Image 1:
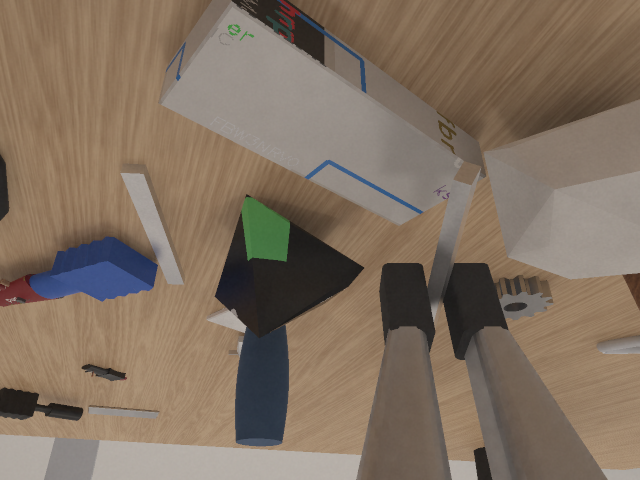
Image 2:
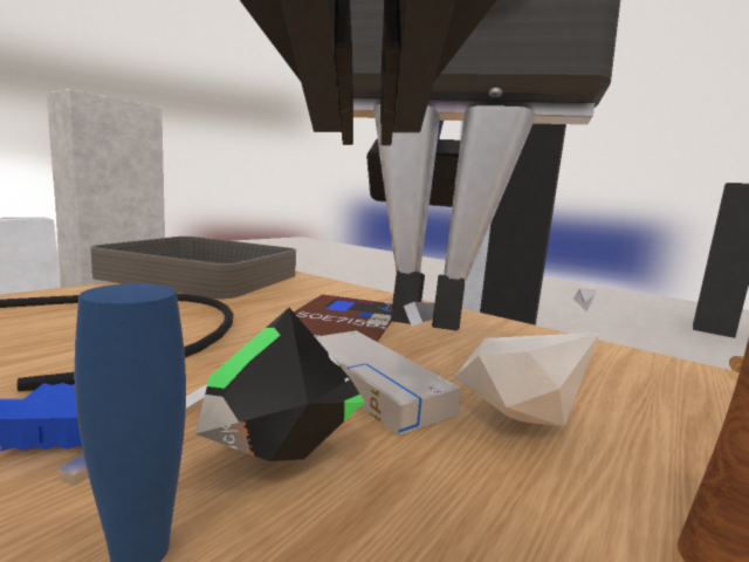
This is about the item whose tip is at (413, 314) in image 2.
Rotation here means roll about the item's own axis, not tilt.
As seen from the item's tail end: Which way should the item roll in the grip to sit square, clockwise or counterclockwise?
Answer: Counterclockwise
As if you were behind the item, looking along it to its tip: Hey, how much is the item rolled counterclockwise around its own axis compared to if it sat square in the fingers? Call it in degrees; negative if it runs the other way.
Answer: -29
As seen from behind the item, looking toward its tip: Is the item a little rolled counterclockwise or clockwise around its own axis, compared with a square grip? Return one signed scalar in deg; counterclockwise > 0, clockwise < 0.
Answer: -29
